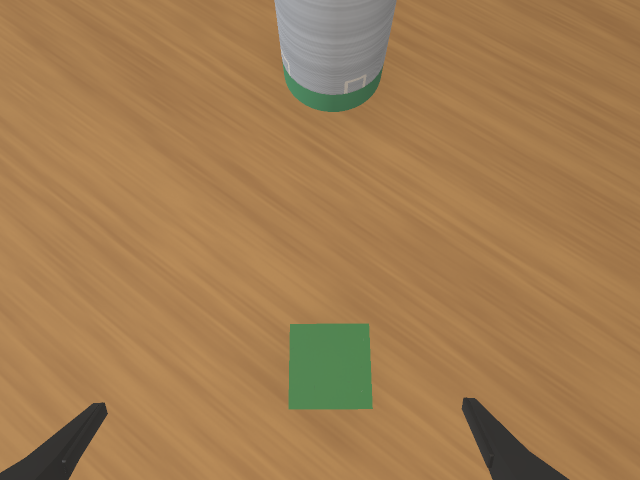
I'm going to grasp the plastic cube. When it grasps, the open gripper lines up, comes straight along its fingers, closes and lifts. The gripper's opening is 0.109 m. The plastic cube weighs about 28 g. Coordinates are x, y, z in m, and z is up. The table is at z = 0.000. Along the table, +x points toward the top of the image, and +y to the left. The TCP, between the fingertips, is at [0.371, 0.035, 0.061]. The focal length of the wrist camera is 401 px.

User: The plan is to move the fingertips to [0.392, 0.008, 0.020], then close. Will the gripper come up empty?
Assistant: No

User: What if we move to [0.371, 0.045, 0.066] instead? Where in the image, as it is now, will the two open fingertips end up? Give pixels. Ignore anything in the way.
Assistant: [62, 409] and [432, 404]

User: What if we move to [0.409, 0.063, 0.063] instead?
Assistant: [38, 281] and [367, 276]

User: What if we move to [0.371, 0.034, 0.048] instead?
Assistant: [129, 404] and [453, 399]

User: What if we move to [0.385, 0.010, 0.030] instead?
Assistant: [216, 360] and [495, 356]

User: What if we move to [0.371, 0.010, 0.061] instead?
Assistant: [186, 407] and [542, 402]
